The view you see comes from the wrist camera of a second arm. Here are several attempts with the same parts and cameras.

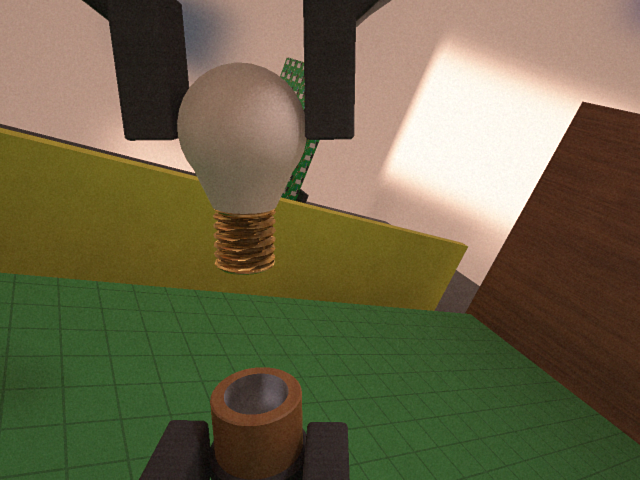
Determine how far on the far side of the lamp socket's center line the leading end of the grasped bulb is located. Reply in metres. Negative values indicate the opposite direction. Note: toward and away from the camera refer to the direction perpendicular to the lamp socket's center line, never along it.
0.0065
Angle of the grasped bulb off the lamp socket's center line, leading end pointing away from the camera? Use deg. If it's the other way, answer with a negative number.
1.0
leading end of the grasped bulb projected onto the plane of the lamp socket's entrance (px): [252, 376]

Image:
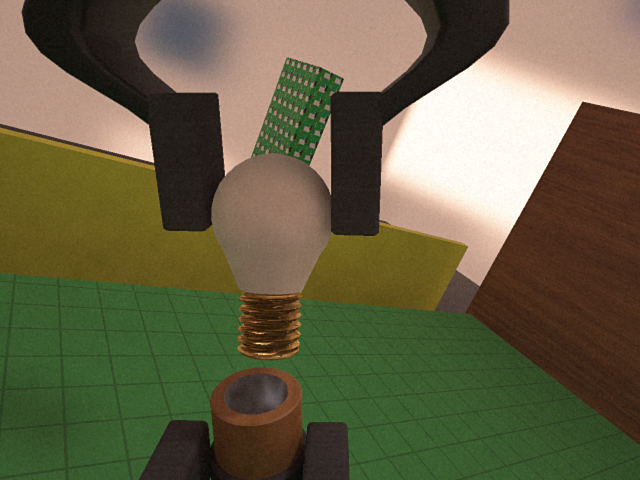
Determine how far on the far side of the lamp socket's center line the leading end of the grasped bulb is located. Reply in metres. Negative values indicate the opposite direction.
-0.0038
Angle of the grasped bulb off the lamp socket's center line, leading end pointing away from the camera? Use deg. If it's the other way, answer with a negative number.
-14.3
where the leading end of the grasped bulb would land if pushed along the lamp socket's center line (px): [271, 401]

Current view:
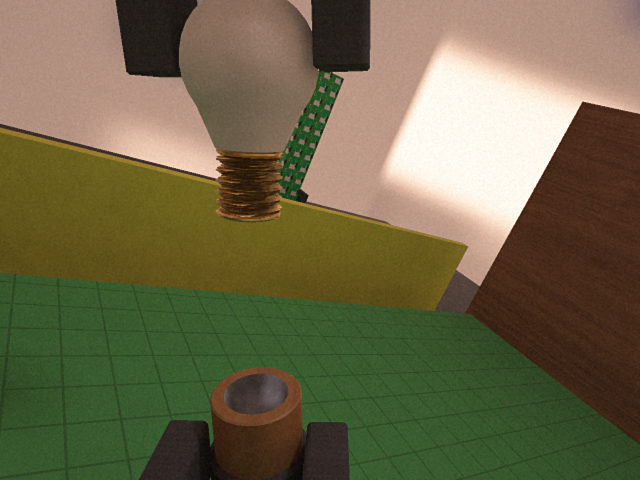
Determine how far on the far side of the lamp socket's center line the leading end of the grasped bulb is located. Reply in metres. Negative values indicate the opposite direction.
0.0021
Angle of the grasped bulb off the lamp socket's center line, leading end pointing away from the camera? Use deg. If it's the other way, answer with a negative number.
-0.3
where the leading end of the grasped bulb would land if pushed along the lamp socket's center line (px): [258, 386]

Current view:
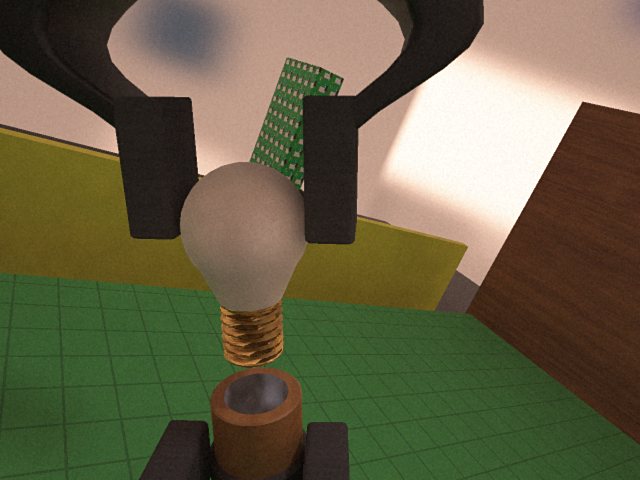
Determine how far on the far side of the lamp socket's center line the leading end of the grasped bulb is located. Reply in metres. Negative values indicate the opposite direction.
0.0000
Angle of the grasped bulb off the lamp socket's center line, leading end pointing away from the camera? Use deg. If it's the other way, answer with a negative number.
0.0
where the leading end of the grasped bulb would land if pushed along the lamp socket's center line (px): [256, 392]
